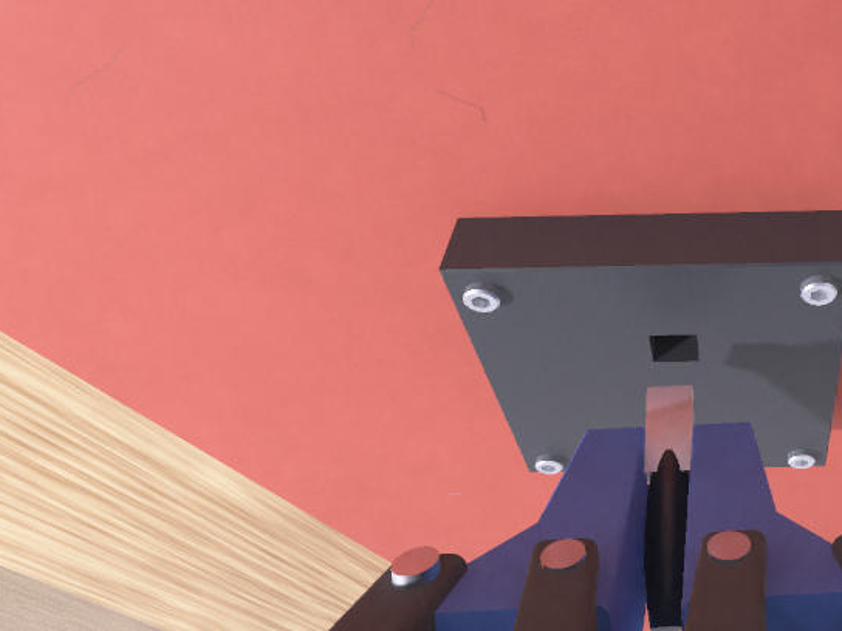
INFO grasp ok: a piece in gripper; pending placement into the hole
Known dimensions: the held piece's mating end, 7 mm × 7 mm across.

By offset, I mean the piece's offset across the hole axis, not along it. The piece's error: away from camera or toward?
Toward the camera.
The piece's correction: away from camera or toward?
Away from the camera.
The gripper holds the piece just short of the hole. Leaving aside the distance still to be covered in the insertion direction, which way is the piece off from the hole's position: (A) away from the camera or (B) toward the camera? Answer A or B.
B
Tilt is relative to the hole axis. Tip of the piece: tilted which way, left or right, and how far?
3° to the left
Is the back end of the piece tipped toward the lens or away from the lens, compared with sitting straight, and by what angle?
Away from the lens, 11°
